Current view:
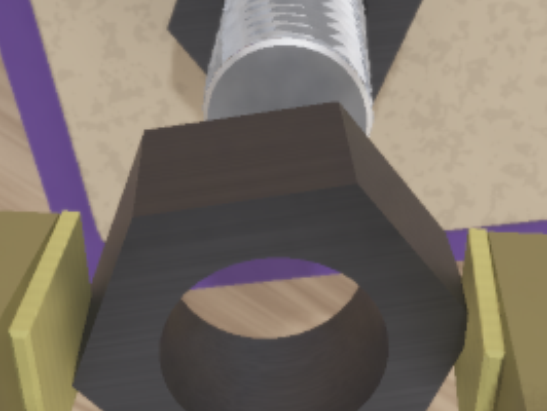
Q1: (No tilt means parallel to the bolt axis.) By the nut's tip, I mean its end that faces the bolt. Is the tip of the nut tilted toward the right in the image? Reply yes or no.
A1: no

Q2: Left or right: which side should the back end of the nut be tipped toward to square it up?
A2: Left

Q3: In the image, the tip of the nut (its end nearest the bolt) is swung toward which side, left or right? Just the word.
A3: left

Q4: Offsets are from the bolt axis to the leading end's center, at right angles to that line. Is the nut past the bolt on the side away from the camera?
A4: Yes

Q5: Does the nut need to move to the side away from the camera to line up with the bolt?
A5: No

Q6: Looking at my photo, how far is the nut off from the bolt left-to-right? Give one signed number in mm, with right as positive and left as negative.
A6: -1 mm

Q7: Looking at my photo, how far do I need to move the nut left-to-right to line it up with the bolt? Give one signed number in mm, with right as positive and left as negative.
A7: +1 mm
